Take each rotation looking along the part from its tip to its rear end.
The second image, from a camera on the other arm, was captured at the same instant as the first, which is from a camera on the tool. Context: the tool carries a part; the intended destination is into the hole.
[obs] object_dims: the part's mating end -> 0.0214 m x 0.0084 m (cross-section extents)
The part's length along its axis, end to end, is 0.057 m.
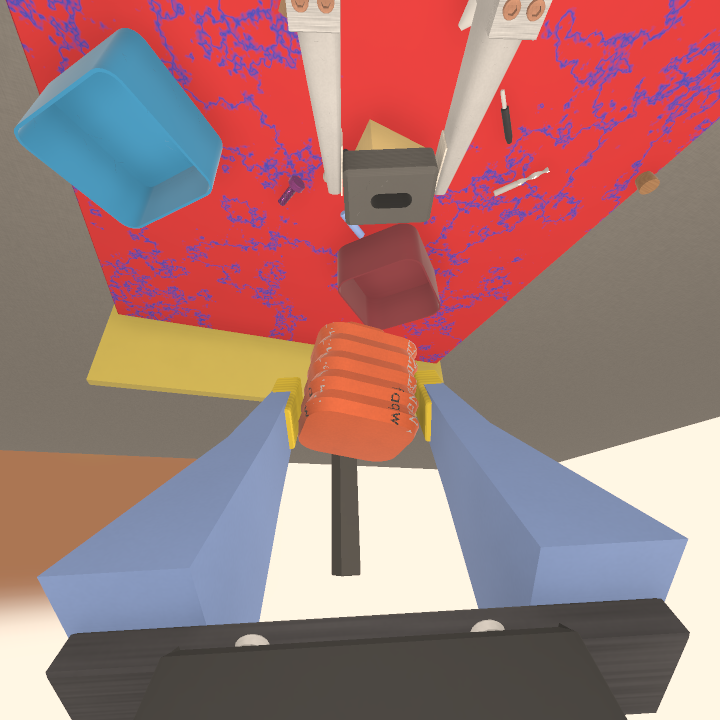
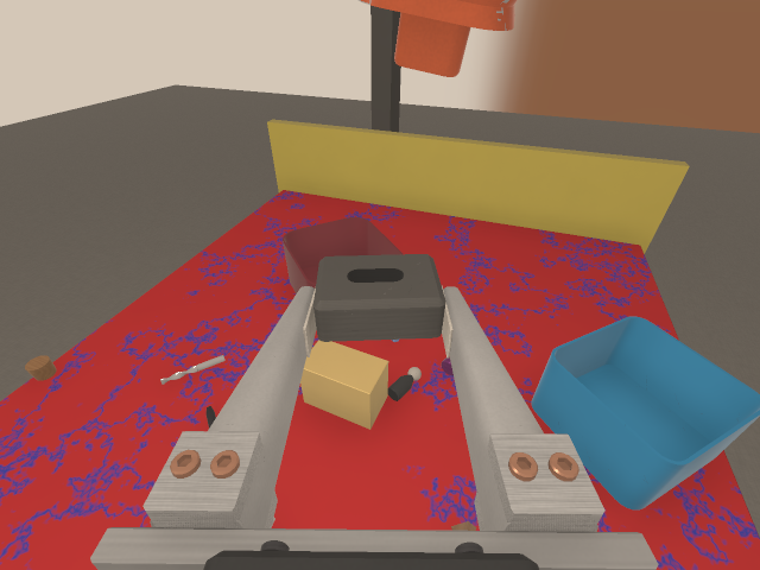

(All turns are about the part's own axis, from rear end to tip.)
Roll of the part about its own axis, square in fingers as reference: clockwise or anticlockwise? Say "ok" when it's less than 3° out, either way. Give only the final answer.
Anticlockwise
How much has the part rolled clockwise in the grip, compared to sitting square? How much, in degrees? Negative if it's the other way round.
-18
